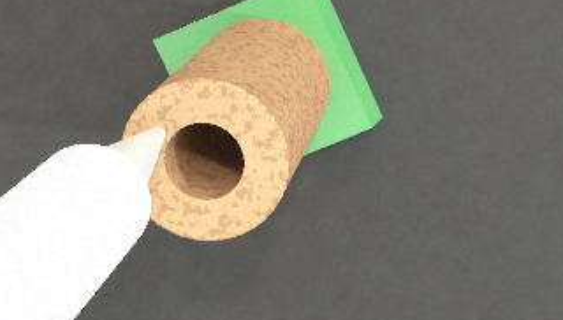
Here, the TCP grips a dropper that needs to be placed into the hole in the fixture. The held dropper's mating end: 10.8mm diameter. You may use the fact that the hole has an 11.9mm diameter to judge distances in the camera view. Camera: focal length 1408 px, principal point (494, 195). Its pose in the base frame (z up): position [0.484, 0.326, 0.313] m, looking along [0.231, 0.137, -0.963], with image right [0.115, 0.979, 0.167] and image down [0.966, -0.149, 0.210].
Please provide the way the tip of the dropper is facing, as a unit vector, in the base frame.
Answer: [-0.04, 0.17, -0.98]

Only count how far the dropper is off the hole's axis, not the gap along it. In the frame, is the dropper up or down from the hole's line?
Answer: It's up from the line in the frame.

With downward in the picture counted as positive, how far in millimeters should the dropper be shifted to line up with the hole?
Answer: +4.5 mm

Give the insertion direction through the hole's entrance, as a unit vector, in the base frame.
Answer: [-0.05, 0.17, -0.98]

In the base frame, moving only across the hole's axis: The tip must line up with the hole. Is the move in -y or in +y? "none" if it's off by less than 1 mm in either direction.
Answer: +y

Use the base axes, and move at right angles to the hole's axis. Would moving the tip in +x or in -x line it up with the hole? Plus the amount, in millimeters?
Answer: 5.2 mm +x

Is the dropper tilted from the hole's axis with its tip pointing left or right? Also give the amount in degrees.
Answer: 0°
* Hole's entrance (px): (204, 161)
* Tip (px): (157, 134)
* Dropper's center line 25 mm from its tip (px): (113, 179)
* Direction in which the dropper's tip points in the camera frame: [0.00, -0.27, 0.96]
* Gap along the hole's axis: 1.4 mm
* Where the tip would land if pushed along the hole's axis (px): (160, 131)
